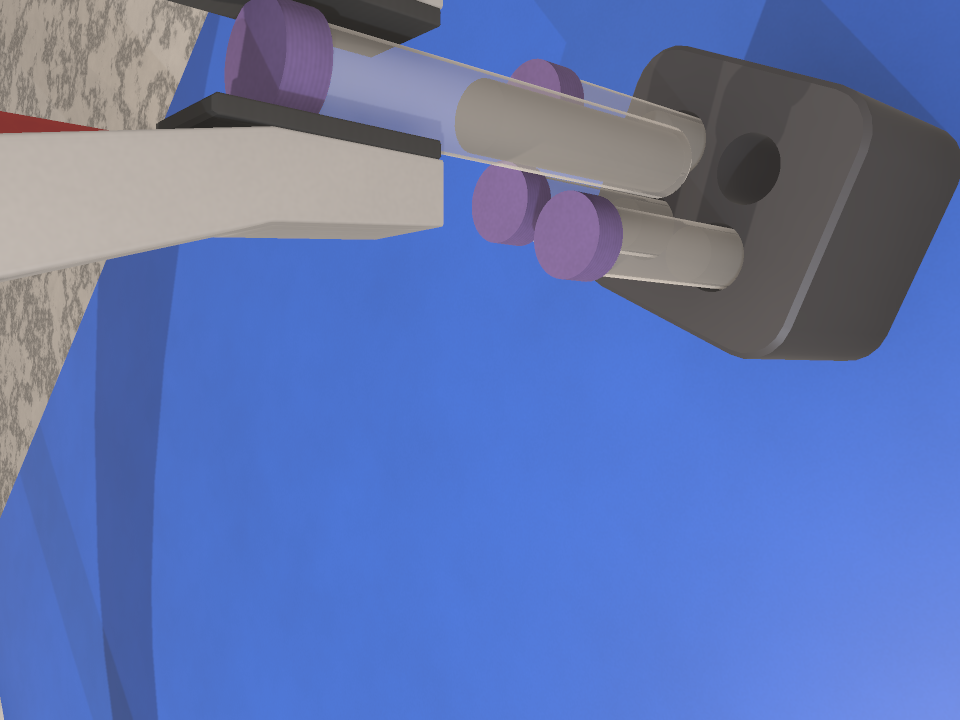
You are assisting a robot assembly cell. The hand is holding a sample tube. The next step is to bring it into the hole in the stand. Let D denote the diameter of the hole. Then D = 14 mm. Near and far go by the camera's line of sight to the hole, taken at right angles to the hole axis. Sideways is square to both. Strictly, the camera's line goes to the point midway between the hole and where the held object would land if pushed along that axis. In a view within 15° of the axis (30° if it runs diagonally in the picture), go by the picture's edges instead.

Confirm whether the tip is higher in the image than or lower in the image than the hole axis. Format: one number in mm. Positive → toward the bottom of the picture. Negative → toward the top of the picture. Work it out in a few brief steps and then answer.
Tip at (664, 162), hole at (747, 168)
Gap along the axis ≈ 27.6 mm
Pushed straight in, it lands at (750, 185)
Its miss has a component of 15.0 px toward the bottom of the picture
Scale that way ≈ 5.34 px/mm
Offset = 15.0 / 5.34 = 2.8 mm
So: 2.8

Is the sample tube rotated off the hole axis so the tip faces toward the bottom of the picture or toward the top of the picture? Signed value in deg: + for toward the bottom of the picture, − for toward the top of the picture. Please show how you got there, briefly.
Tip at (664, 162)
50 mm back along its center line: (442, 107)
If it were straight, that would be at (442, 105)
The difference has a component of 1.1 px toward the bottom of the picture
At about 7.55 px/mm, that's 1.1 / 7.55 = 0.1 mm
Its back end leans asin(0.1 / 50) = 0° that way
So: 0

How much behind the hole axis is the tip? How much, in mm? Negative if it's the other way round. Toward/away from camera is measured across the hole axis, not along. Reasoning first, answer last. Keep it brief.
Tip at (664, 162), hole at (747, 168)
Gap along the axis ≈ 27.6 mm
Pushed straight in, it lands at (750, 185)
Its miss has a component of 7.9 px toward the viewer
Scale that way ≈ 4.4 px/mm
Offset = 7.9 / 4.4 = 1.8 mm
So: -1.8

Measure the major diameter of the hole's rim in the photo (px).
75

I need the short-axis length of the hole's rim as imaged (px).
61

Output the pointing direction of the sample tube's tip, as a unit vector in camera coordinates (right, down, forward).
[0.74, 0.01, 0.67]

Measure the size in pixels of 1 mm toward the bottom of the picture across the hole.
5.3

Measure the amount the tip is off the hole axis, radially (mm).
3.3
